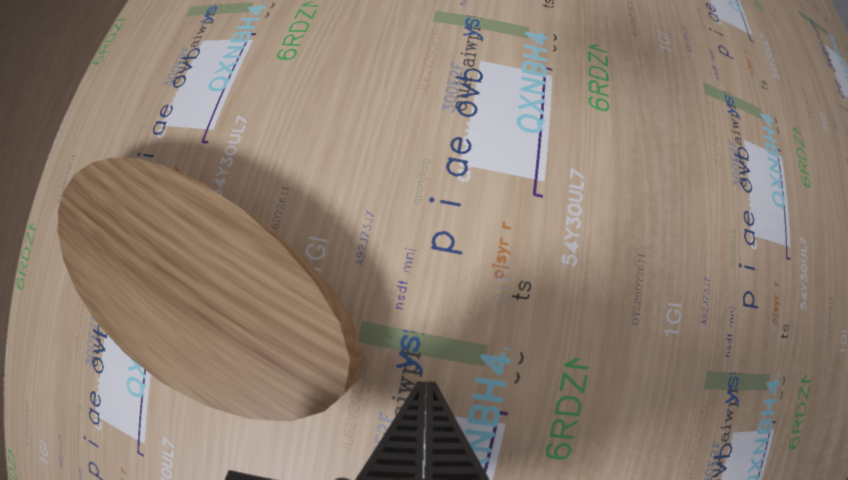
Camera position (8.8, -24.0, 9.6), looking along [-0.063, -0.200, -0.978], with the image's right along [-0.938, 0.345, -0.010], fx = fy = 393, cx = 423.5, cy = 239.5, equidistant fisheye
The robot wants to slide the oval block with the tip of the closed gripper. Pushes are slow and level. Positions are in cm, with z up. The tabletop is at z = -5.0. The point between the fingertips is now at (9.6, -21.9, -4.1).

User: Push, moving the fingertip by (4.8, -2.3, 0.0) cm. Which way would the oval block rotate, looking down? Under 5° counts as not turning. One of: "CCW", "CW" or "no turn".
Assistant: CW

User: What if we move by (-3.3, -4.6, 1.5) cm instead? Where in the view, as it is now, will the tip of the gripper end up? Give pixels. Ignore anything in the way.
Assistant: (471, 221)

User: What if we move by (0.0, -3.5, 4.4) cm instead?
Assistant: (375, 281)

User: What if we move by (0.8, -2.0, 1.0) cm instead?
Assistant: (380, 343)

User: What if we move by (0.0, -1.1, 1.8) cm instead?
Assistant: (413, 365)

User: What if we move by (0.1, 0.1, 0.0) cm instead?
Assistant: (425, 392)

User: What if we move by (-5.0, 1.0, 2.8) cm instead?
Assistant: (600, 368)
